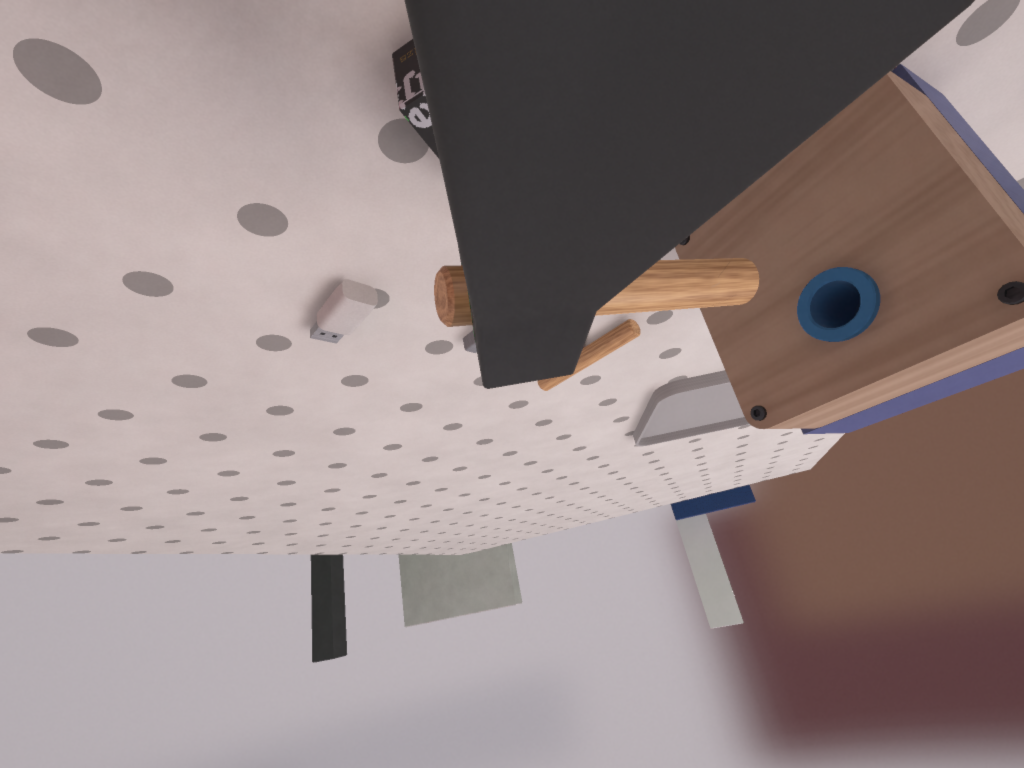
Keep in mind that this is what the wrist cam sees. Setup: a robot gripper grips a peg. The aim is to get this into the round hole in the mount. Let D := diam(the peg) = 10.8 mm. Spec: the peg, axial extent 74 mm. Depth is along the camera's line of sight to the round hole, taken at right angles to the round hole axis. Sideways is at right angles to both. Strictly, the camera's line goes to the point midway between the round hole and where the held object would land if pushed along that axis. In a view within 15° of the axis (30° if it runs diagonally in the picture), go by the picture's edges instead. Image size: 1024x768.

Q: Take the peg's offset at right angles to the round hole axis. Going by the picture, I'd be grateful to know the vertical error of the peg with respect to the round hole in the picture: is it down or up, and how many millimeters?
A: Up, 1.0 mm

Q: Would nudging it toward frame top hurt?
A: Yes

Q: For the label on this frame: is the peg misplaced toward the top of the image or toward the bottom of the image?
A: Top

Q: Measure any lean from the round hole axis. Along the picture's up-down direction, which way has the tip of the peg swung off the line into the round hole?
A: Upward

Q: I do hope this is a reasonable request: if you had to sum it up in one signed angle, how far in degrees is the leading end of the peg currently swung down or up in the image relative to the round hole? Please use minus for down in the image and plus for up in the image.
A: +10°

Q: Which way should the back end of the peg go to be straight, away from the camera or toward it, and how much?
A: Toward the camera, 2 degrees.

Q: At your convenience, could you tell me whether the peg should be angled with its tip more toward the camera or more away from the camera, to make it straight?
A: Away
